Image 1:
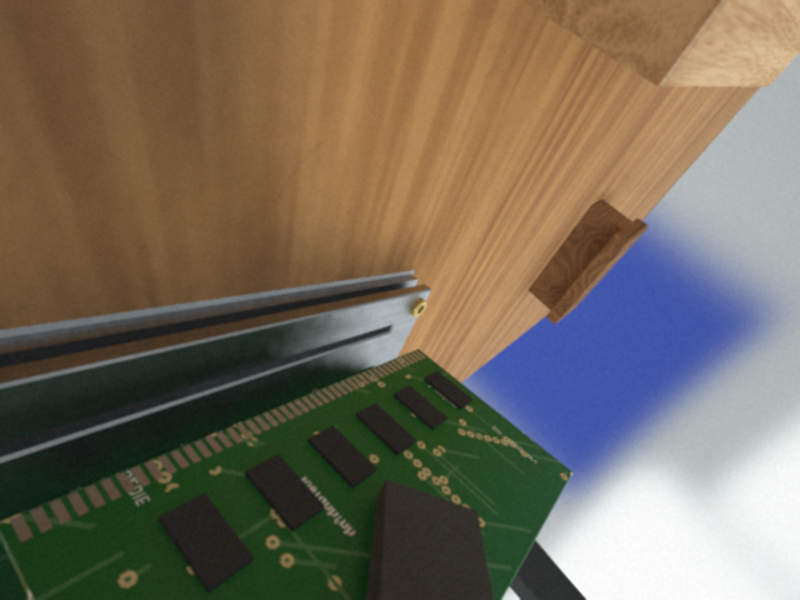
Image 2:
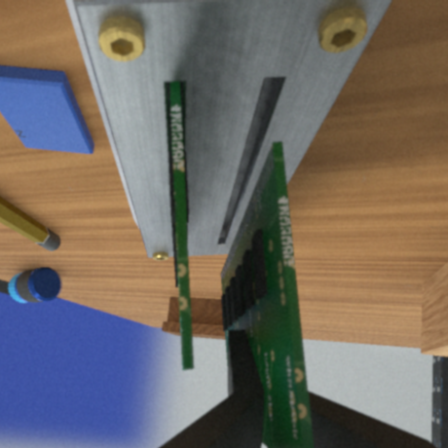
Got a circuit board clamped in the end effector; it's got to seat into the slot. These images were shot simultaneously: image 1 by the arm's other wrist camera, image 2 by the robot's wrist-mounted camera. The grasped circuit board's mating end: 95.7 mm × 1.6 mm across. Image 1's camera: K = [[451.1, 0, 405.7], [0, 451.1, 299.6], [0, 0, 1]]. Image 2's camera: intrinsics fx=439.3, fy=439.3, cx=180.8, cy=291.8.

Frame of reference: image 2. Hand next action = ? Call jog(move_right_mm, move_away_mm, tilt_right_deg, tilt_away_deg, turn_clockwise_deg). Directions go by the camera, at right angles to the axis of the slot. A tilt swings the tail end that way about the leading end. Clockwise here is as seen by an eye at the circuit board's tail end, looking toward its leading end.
jog(0.3, -0.3, 0, 0, 0)
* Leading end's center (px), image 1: (294, 401)
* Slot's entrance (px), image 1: (263, 369)
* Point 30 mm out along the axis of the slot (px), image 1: (357, 466)
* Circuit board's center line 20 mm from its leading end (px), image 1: (360, 468)
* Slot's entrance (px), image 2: (237, 195)
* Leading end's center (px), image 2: (239, 233)
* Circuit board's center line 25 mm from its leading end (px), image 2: (246, 325)
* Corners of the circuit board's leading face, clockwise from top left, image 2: (269, 148), (279, 148), (225, 271), (221, 271)
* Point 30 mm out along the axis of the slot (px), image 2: (245, 304)
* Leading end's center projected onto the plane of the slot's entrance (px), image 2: (236, 195)
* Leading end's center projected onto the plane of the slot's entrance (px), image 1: (263, 370)
